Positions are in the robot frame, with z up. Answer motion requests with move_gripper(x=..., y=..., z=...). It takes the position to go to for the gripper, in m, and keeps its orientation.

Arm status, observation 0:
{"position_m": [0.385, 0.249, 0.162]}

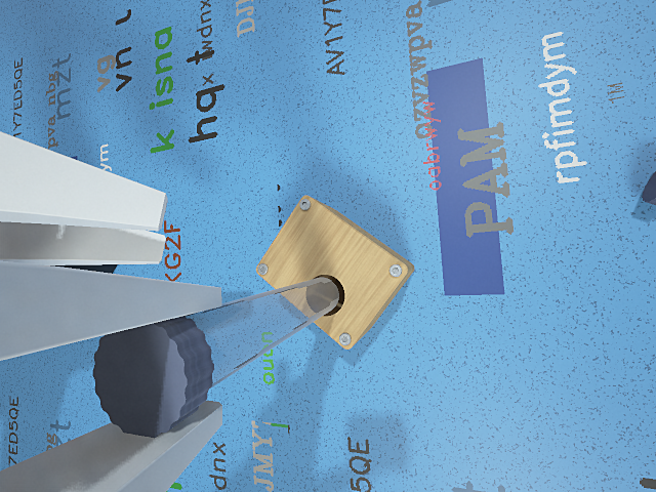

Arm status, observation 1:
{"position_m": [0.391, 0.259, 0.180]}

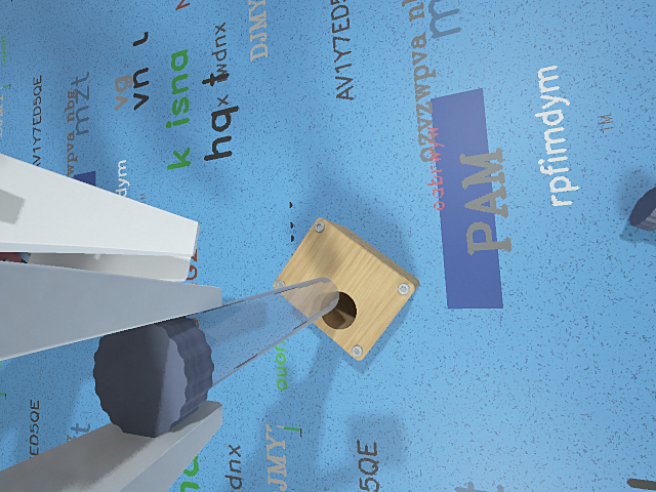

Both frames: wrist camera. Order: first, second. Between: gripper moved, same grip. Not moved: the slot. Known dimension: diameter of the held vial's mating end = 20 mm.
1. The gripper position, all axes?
[0.391, 0.259, 0.180]
